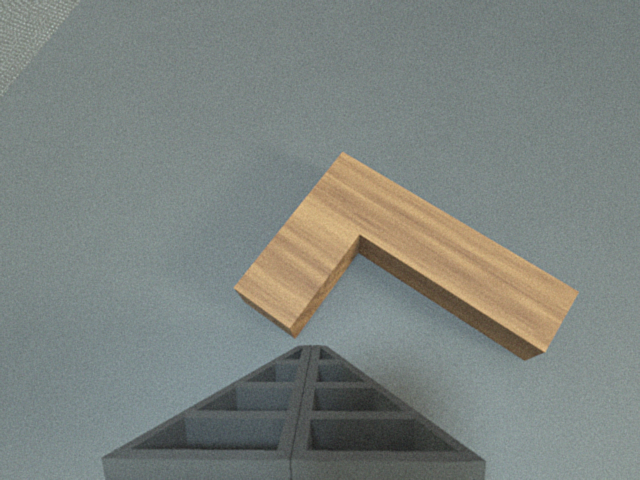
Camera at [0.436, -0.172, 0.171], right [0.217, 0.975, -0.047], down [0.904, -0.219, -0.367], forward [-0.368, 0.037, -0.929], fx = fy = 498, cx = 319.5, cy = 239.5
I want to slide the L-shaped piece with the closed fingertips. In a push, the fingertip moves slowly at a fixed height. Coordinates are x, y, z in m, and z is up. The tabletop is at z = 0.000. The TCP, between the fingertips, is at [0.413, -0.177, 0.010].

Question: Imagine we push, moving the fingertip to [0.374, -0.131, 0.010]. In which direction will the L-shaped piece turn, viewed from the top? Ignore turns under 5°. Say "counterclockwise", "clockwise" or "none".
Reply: none

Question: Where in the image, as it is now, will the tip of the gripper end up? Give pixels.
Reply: [417, 222]

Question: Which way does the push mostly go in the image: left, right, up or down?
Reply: up

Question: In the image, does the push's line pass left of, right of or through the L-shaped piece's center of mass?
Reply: Through it

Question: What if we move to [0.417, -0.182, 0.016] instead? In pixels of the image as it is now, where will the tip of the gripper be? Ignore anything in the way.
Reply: [300, 377]

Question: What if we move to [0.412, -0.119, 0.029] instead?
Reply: [506, 306]
